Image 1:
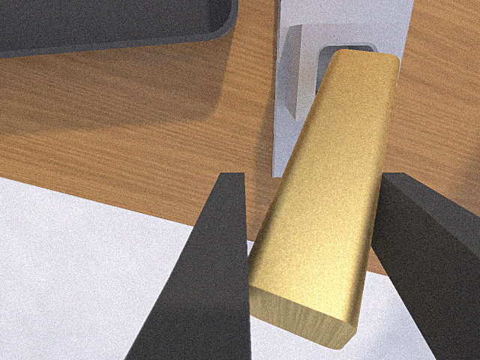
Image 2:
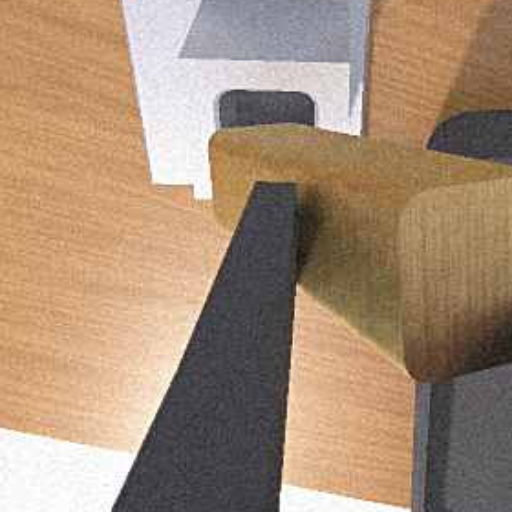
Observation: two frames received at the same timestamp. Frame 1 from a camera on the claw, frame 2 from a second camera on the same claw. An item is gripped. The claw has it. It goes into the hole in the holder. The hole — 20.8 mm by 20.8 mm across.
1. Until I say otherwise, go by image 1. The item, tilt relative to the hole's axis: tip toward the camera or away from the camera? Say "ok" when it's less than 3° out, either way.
away
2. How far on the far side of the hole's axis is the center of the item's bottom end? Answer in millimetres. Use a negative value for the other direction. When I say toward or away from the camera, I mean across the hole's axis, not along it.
0.0
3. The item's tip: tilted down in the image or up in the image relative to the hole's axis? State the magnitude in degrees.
up, 31°
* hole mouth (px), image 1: (344, 75)
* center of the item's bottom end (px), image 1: (359, 80)
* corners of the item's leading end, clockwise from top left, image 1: (333, 47), (403, 55), (383, 111), (324, 101)
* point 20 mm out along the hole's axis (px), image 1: (364, 82)
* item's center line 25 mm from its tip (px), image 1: (345, 128)
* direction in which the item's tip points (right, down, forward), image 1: [0.39, -0.74, 0.56]
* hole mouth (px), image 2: (267, 135)
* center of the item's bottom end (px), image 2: (260, 176)
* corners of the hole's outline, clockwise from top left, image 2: (216, 91), (314, 94), (314, 175), (223, 173)
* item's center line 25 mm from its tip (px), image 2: (303, 195)
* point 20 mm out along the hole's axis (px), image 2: (258, 187)
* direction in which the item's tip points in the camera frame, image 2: [-0.40, -0.21, 0.89]
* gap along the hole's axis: 16.0 mm
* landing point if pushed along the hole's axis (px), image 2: (267, 135)
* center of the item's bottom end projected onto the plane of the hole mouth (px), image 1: (344, 75)
